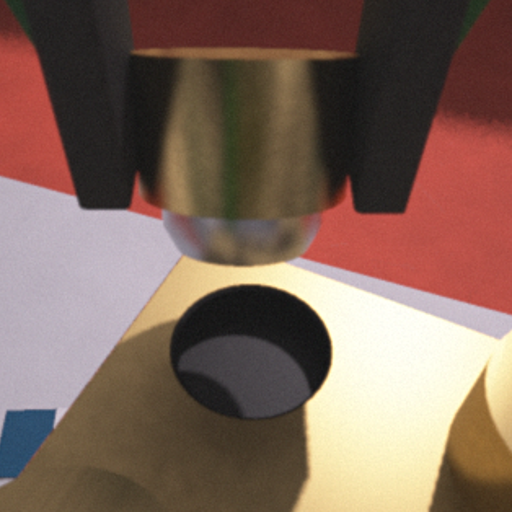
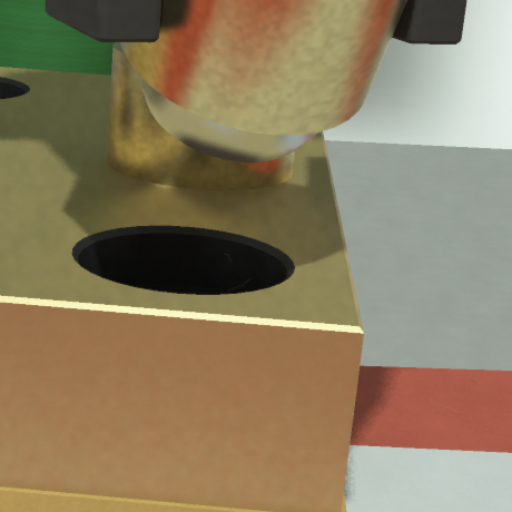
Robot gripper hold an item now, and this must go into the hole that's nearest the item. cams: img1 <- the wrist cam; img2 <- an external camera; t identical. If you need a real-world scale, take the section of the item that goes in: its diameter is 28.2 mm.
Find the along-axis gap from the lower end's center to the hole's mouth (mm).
24.4 mm
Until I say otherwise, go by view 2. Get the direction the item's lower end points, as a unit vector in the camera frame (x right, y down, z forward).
[-0.22, 0.67, 0.71]
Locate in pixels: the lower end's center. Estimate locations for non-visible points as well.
[226, 107]
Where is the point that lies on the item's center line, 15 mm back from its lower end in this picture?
[255, 19]
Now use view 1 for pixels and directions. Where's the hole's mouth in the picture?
[251, 346]
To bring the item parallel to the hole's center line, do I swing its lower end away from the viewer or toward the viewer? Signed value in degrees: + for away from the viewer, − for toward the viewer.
27
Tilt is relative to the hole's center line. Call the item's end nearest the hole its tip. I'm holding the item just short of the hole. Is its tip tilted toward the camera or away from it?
Toward the camera.
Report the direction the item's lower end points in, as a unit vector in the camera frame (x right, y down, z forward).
[-0.01, 0.90, 0.44]
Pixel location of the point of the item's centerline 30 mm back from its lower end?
[244, 64]
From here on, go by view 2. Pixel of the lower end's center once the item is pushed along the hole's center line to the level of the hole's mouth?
[213, 269]
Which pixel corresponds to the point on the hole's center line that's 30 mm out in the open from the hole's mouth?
[198, 60]
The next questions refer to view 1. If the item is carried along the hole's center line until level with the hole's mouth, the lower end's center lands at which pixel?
[240, 322]
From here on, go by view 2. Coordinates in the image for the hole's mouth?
[183, 257]
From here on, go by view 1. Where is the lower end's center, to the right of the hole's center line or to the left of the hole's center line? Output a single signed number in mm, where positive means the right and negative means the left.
-2.4
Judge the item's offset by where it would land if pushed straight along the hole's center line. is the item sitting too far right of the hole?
no
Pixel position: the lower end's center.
[241, 242]
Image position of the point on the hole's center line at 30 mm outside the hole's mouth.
[255, 246]
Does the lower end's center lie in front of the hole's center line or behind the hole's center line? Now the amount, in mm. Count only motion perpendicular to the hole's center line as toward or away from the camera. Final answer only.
behind, 6.0 mm
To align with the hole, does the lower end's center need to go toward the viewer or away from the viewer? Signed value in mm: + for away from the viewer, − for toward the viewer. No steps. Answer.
-6.0
